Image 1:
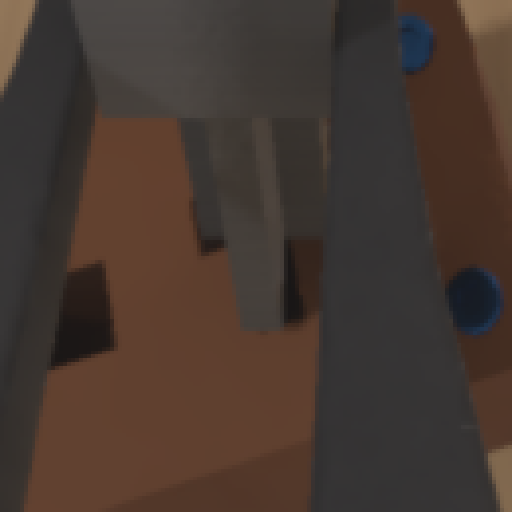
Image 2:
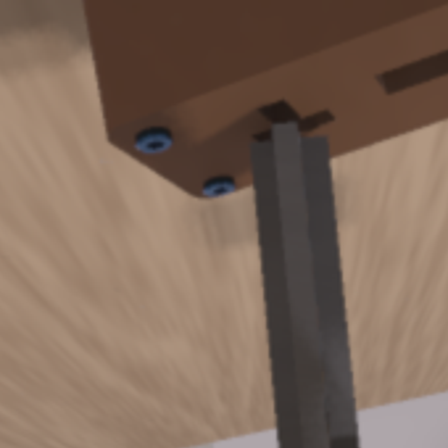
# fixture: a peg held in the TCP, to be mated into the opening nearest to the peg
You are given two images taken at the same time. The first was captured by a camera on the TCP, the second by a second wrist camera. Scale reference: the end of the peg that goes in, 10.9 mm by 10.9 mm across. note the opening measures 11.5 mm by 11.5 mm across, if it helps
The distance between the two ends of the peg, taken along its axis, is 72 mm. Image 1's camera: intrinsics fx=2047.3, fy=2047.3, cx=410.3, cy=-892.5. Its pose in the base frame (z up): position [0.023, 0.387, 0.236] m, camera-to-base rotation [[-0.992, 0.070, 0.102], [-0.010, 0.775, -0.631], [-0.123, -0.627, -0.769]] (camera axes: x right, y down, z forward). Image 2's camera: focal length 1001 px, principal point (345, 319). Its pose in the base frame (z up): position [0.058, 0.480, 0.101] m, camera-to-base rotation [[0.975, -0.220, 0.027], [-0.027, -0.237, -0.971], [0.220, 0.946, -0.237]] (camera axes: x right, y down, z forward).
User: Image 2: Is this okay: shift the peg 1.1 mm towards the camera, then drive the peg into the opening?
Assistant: Not yet. That move goes the wrong way. Swing the peg's rear end 7.0° right and 7.4° towards the camera, pivoting on its tip. Roll it 14.9° counterclockwise, as seen from its rear end. Shift the peg 1.1 mm away from the camera. Then push it straight in.
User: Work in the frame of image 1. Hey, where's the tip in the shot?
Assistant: (264, 258)
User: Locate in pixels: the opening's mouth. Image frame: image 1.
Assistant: (267, 250)
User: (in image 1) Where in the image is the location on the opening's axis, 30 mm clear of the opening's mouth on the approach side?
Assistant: (196, 170)
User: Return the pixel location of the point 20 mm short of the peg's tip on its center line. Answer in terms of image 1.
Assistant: (251, 171)
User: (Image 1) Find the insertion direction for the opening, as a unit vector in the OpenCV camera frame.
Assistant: [0.12, 0.63, 0.77]
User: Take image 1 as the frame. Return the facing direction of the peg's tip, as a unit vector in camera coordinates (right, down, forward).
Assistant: [0.00, 0.73, 0.69]
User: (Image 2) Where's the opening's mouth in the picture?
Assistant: (285, 119)
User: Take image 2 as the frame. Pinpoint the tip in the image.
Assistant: (287, 135)
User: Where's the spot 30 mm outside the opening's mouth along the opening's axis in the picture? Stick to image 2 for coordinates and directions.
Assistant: (333, 326)
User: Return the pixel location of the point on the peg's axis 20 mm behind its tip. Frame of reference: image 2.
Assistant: (301, 280)
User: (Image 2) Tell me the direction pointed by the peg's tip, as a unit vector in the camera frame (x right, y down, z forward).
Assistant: [-0.10, -0.99, 0.11]
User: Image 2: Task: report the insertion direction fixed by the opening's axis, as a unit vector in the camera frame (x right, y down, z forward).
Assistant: [-0.22, -0.95, 0.24]
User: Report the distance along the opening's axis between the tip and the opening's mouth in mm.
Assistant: 2.9 mm
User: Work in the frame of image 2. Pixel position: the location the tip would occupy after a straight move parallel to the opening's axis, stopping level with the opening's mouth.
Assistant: (283, 116)
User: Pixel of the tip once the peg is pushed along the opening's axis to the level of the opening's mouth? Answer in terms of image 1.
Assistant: (270, 265)
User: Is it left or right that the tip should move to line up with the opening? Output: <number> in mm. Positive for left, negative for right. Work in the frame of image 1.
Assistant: 0.3
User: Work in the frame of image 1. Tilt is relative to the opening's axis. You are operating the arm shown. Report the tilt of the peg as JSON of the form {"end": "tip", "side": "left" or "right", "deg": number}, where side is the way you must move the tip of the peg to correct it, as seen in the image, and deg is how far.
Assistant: {"end": "tip", "side": "right", "deg": 7.0}
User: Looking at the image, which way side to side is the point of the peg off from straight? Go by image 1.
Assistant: Left
